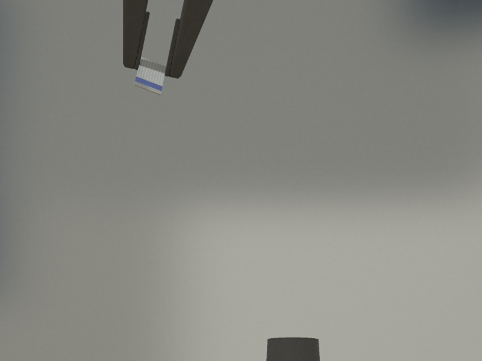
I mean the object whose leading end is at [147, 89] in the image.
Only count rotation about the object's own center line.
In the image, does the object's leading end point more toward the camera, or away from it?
Toward
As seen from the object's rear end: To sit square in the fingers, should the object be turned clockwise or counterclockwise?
Clockwise
